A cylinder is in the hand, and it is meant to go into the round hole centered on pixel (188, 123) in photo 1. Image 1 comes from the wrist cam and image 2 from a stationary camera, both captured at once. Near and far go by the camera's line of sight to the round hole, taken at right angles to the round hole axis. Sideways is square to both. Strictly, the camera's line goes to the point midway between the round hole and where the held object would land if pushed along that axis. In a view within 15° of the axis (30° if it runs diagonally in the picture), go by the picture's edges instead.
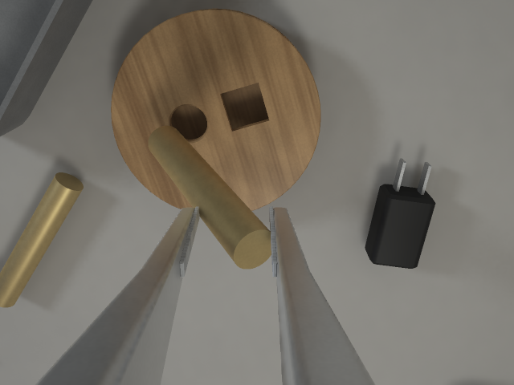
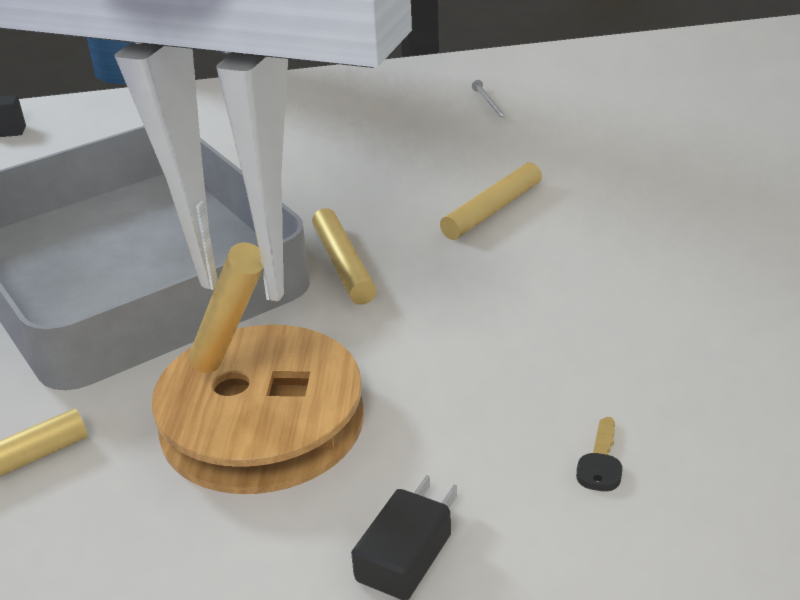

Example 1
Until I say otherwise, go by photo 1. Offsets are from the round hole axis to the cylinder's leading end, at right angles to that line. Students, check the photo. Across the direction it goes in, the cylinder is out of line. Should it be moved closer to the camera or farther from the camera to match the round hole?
Closer
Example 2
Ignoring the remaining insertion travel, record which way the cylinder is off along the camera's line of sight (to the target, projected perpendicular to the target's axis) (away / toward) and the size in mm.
Away, 8 mm
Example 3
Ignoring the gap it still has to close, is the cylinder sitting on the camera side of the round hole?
No
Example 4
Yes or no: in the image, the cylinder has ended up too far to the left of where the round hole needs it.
Yes
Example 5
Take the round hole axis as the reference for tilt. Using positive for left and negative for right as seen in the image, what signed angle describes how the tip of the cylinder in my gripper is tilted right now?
30°
